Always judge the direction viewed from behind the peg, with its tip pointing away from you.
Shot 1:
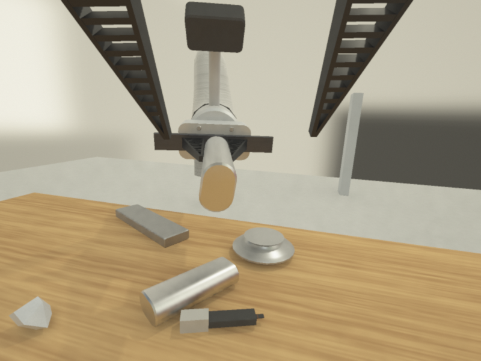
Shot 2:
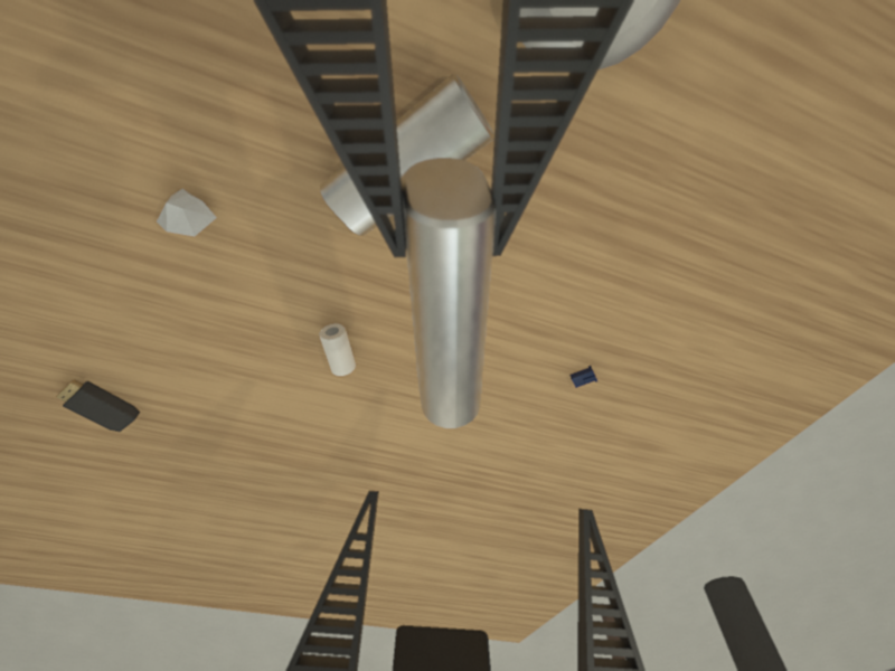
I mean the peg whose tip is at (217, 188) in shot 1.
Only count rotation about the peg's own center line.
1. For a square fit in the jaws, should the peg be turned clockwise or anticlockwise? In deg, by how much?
clockwise, 8°
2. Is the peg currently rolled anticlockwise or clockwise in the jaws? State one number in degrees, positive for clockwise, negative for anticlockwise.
-8
